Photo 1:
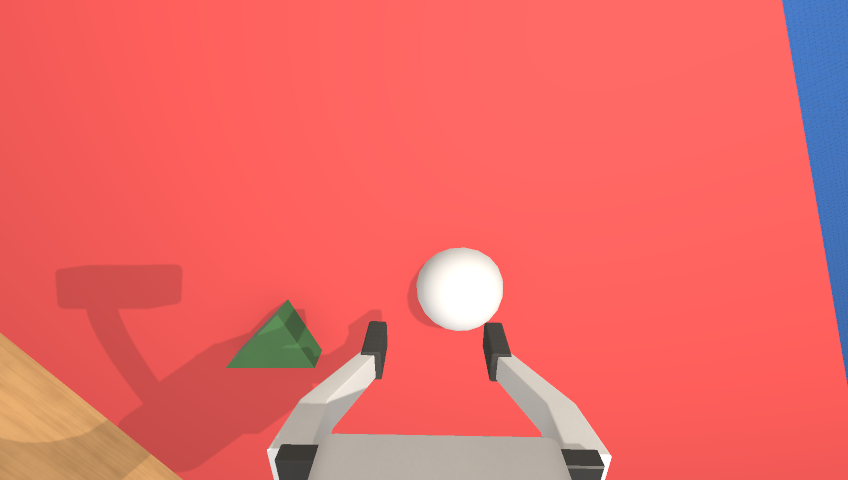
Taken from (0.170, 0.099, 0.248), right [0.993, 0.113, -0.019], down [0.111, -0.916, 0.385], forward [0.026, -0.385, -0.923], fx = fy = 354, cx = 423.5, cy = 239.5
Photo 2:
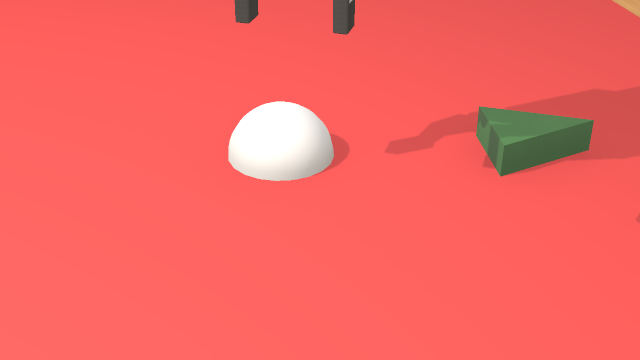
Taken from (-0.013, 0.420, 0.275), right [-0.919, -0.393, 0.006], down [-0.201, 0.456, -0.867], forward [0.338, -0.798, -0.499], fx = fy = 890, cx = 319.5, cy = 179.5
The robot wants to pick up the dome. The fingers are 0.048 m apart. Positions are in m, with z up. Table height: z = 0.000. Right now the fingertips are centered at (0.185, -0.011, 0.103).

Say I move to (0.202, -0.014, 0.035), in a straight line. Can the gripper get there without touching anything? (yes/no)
yes

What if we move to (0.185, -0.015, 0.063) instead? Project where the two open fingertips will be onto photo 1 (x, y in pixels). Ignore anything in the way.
(394, 297) and (473, 298)

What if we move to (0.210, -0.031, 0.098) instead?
(431, 362) and (521, 363)

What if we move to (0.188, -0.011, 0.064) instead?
(398, 293) and (478, 294)

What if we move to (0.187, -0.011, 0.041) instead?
(400, 275) and (473, 276)
